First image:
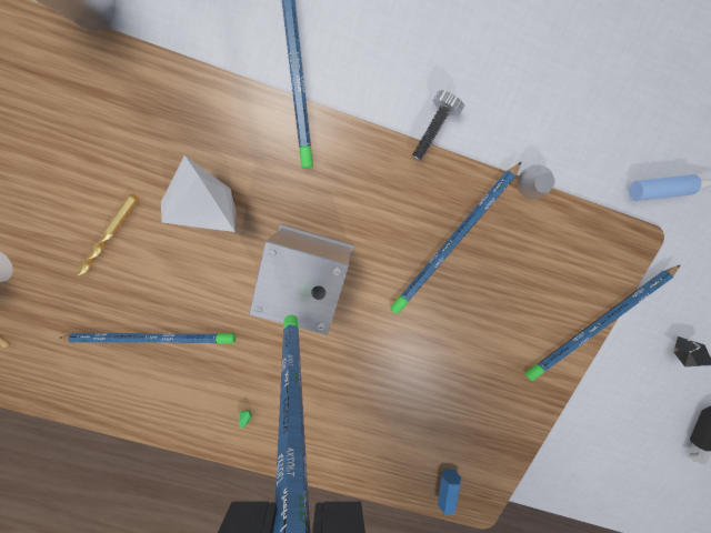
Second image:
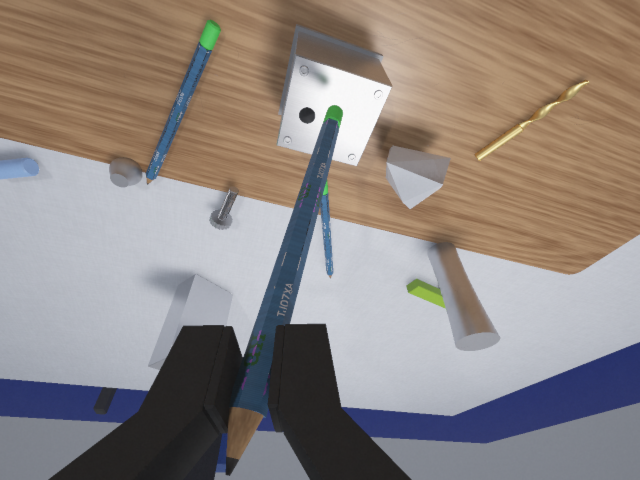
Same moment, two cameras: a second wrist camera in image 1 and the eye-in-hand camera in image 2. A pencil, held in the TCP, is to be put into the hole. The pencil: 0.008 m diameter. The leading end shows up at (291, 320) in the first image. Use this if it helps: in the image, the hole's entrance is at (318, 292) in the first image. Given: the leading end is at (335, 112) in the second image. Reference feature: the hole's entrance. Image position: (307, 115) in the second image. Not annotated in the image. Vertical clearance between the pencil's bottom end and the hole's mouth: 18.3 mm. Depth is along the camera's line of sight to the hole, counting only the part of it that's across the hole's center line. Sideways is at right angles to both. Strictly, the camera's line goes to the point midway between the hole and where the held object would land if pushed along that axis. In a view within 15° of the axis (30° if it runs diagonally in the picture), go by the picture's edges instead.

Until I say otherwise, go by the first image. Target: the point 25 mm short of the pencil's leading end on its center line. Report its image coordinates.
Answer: (291, 340)
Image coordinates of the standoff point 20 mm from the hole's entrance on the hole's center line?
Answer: (314, 305)
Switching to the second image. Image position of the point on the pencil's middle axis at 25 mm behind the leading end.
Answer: (326, 140)
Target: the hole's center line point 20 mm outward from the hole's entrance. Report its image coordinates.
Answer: (306, 133)
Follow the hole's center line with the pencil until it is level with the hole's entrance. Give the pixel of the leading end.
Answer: (333, 96)
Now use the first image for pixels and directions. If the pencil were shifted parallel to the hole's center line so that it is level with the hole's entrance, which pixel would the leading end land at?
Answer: (296, 307)
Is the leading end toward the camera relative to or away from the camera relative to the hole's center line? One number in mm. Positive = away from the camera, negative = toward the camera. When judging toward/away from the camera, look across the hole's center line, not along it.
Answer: 13.8
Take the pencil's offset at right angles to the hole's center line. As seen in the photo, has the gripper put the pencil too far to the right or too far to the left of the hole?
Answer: It has put it too far to the left.
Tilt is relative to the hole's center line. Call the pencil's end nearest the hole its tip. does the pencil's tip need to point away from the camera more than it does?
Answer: no
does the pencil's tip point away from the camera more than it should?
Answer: yes
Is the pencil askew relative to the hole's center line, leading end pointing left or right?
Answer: Left
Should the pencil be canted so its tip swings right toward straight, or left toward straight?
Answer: Right
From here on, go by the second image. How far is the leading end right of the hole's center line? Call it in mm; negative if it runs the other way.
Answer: 14.0
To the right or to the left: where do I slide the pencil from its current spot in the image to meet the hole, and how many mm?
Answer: To the left, 14.0 mm
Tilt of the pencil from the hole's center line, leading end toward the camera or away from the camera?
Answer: Toward
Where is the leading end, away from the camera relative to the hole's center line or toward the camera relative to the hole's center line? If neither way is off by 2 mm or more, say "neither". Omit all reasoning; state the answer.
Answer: Toward
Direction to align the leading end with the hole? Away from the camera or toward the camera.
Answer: Away
